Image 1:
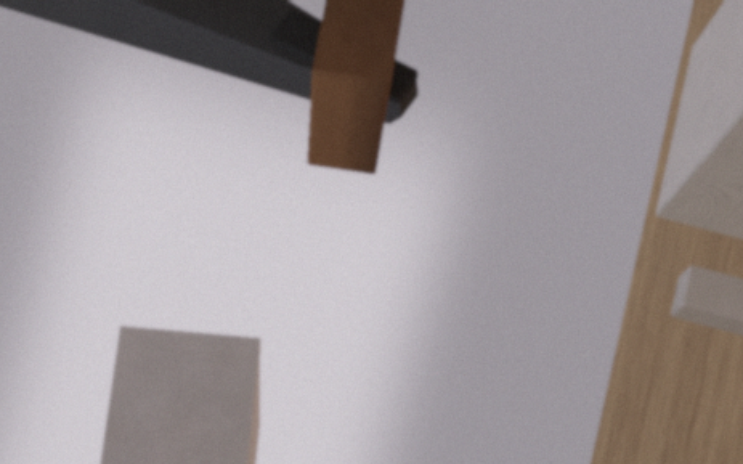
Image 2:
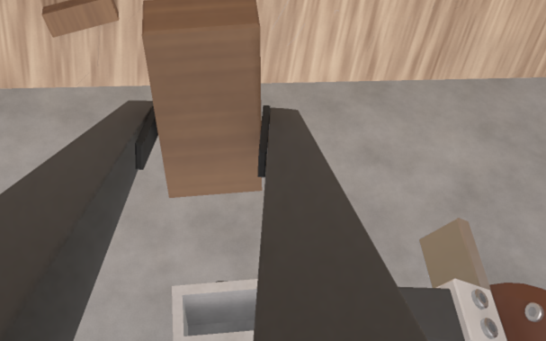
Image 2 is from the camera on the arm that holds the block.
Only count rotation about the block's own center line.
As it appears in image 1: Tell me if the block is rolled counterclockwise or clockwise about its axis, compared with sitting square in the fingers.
clockwise
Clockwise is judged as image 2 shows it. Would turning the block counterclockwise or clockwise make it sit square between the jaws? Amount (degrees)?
9° clockwise
